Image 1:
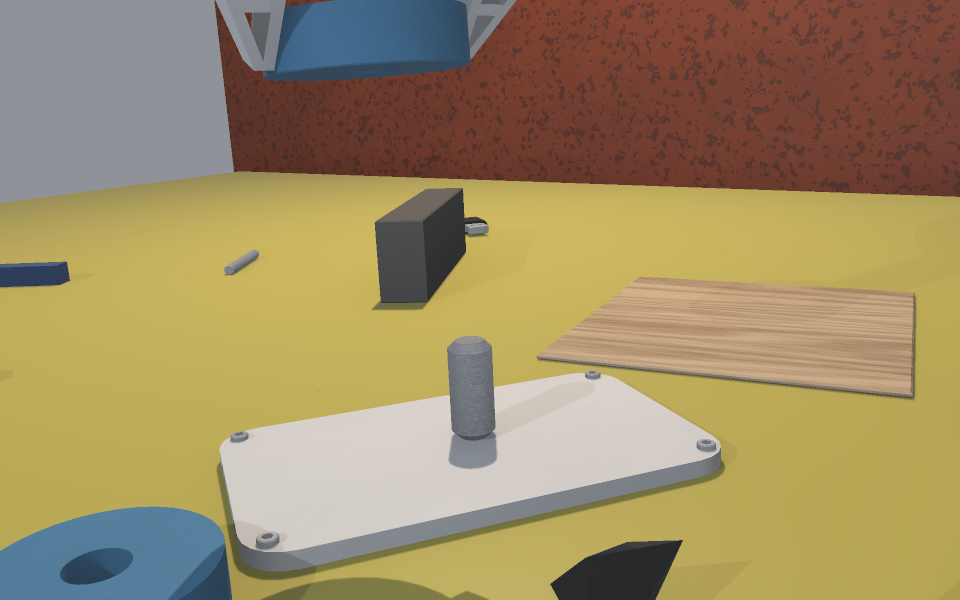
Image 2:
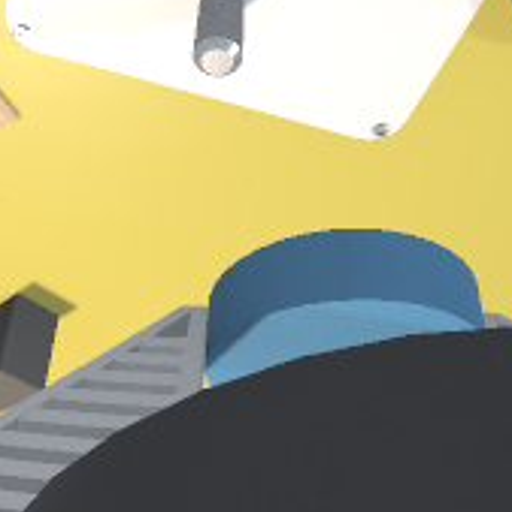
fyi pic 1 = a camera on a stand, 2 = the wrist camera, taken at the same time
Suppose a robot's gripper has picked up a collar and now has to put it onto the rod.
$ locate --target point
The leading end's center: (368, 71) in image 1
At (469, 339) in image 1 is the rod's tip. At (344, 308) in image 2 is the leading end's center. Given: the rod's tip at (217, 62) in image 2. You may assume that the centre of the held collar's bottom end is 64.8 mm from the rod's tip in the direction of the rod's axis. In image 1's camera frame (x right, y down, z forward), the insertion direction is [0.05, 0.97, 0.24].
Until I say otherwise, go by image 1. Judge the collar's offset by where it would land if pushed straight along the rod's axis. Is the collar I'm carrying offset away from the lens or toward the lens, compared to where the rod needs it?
It's offset toward the lens.
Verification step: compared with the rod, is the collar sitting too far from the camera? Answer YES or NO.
NO
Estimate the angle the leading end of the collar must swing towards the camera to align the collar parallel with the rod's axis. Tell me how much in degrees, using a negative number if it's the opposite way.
-3
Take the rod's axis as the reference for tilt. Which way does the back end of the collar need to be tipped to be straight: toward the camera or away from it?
The back end needs to be tipped toward the camera.
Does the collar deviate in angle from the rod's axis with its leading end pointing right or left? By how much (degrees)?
2° right
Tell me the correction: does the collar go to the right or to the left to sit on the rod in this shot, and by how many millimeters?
To the right, 19.1 millimeters
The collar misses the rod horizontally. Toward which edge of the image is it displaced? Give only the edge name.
left
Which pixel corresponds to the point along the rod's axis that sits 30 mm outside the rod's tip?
(462, 219)
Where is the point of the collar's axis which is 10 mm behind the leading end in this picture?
(363, 22)
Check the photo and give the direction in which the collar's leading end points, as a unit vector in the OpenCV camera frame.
[0.08, 0.98, 0.20]
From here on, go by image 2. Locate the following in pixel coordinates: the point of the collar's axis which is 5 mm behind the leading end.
(345, 335)
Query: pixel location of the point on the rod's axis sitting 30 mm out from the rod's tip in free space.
(209, 156)
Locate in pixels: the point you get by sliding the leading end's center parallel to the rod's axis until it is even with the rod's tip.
(323, 63)
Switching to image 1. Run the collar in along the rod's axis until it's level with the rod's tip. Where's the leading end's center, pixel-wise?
(390, 362)
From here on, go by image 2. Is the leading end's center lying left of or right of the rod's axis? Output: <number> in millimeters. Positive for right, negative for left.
+23.6
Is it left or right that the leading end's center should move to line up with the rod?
Left
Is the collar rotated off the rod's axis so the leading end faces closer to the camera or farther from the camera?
Closer
